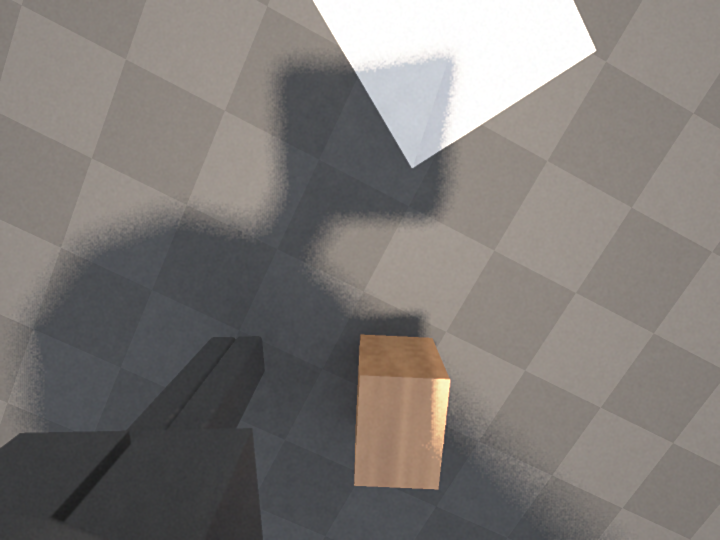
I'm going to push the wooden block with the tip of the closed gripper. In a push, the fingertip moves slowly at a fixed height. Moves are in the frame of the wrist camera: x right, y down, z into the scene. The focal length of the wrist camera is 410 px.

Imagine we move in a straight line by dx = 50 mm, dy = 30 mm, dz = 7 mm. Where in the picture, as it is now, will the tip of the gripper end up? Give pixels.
(409, 448)

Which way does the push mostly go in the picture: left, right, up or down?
right

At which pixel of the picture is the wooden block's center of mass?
(396, 405)

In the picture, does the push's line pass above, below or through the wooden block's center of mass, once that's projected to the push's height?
Below it

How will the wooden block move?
It slides, and turns counterclockwise by about 50° (seen from above).

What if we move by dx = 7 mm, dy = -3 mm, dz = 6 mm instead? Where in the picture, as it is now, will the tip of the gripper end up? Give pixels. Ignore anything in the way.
(266, 340)

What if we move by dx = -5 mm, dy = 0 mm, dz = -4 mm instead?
(216, 355)
